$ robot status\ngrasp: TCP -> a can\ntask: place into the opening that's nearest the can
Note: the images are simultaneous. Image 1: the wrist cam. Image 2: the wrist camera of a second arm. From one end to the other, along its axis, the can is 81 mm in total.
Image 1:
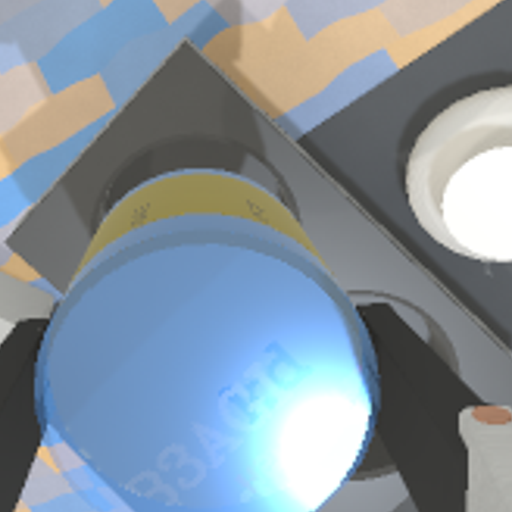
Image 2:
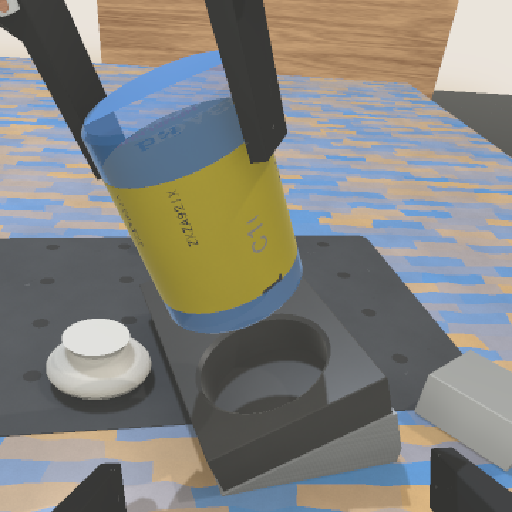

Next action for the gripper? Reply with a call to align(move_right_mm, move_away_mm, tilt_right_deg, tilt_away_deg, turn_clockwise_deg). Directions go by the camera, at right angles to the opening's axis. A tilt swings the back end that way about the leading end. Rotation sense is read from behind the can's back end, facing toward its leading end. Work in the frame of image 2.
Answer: align(-0.3, -1.2, 0, 0, 0)
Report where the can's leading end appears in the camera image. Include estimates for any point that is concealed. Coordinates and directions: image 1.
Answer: [198, 278]
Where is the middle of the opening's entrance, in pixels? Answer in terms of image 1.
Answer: [194, 240]
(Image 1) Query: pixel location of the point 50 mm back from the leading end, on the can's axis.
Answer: [201, 341]
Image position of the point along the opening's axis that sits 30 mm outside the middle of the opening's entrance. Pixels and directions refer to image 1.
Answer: [195, 262]
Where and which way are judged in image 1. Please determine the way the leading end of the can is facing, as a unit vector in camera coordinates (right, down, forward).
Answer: [0.06, -0.25, 0.97]
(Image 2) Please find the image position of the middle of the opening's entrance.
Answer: [260, 360]
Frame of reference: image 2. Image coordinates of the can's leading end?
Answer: [234, 288]
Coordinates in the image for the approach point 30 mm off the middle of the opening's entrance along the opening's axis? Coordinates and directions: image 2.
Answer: [243, 313]
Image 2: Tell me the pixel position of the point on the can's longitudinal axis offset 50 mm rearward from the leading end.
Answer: [194, 179]
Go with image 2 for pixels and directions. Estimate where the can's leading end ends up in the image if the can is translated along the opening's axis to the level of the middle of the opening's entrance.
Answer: [260, 358]
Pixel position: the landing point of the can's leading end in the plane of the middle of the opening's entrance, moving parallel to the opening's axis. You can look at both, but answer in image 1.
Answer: [196, 243]
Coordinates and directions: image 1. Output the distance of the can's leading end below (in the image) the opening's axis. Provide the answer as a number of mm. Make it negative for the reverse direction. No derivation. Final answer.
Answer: 1
